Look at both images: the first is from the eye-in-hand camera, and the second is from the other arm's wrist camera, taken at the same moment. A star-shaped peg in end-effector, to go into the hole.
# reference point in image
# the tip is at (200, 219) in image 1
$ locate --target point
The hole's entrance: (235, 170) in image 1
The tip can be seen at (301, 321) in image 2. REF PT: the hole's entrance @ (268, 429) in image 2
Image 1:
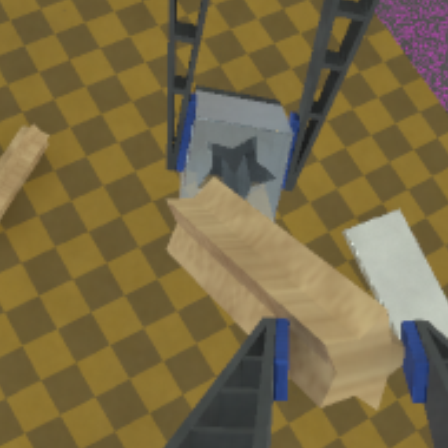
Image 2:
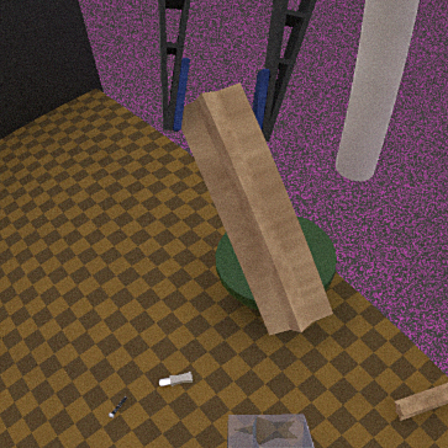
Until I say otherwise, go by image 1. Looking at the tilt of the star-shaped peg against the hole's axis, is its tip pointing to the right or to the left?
left

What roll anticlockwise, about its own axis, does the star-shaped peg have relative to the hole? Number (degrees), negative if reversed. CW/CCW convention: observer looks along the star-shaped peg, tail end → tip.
10

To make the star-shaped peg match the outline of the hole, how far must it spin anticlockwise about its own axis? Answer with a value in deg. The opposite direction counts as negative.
-10

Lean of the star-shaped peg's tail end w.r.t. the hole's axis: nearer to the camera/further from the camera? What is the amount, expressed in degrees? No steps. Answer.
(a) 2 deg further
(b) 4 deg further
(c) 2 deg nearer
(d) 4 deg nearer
b

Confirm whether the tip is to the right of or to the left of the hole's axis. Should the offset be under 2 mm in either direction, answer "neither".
left

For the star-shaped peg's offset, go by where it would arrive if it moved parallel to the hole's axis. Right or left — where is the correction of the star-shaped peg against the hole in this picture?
Right
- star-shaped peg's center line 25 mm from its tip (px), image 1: (247, 261)
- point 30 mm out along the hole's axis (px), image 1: (241, 208)
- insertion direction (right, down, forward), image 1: [-0.07, -0.31, 0.95]
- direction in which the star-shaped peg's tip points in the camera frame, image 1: [-0.44, -0.32, 0.84]
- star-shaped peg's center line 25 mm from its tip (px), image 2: (270, 243)
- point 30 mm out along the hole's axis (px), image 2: (270, 337)
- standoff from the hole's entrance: 34.5 mm
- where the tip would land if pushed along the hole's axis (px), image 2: (296, 425)
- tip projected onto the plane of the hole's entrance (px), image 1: (199, 175)
